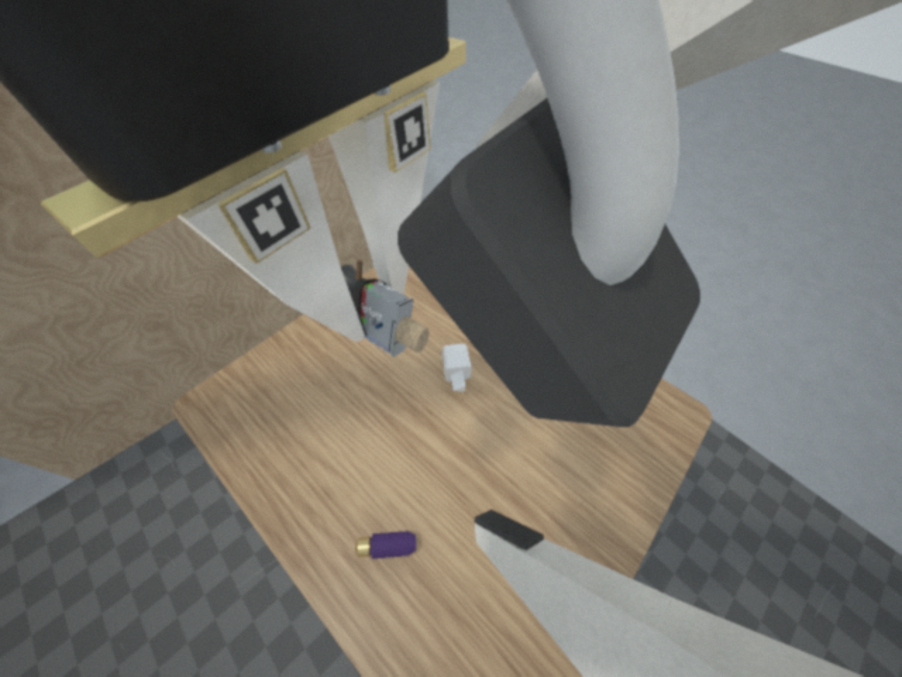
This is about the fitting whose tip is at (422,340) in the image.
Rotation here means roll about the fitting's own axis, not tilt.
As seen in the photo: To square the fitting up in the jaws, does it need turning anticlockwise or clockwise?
anticlockwise
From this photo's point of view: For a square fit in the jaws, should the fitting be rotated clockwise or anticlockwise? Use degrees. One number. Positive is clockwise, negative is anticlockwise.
-24
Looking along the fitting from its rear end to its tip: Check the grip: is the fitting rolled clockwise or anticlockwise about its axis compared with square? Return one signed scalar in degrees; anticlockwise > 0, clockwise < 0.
24
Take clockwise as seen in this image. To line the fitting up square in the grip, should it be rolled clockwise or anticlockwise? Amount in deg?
anticlockwise, 24 degrees
